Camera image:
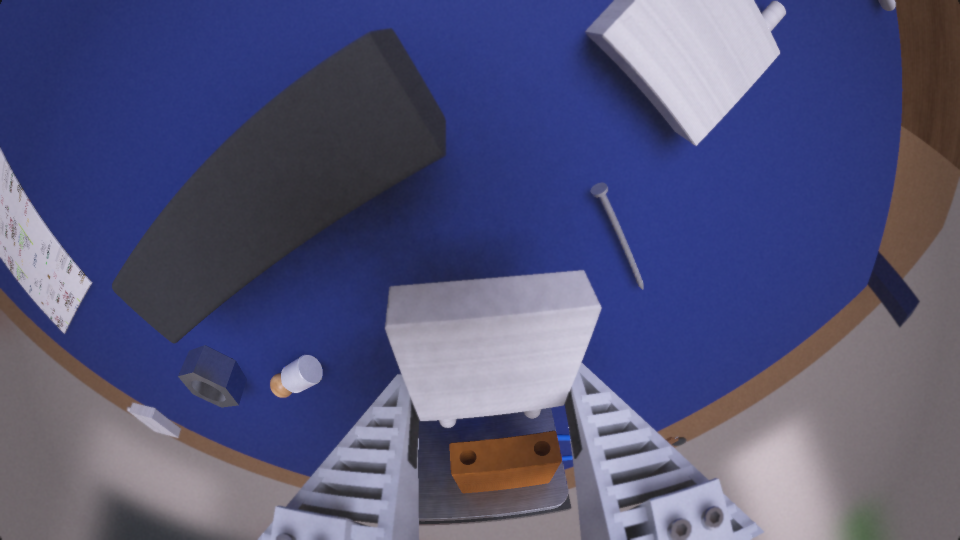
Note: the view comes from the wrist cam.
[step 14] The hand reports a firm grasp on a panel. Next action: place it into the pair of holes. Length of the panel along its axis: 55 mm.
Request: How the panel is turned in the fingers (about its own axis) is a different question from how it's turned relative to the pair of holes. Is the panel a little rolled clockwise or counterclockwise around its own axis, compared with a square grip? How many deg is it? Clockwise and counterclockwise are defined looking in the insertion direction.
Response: Counterclockwise, 4 degrees
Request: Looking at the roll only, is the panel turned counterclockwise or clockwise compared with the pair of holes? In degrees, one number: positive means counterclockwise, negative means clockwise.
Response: 1
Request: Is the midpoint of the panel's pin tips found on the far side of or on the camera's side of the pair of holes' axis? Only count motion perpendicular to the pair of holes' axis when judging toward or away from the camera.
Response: Far side
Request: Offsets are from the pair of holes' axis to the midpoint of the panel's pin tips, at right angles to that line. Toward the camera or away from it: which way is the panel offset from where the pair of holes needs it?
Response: Away
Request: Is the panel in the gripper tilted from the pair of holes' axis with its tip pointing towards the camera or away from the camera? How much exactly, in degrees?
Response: 0 degrees
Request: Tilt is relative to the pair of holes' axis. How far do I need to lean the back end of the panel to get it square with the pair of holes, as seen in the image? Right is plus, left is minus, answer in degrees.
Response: -2°
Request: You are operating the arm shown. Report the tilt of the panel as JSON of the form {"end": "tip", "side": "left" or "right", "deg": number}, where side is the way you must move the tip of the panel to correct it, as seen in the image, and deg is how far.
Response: {"end": "tip", "side": "right", "deg": 2}
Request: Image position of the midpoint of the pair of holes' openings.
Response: [505, 453]
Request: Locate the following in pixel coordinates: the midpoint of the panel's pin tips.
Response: [490, 416]
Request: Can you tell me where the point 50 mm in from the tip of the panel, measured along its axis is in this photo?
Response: [492, 315]
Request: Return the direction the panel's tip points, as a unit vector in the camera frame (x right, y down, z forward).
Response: [0.01, 0.75, 0.67]
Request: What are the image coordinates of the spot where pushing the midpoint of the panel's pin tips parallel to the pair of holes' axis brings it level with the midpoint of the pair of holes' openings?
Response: [491, 438]
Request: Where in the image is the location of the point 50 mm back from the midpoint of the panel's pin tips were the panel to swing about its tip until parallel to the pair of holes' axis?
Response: [482, 316]
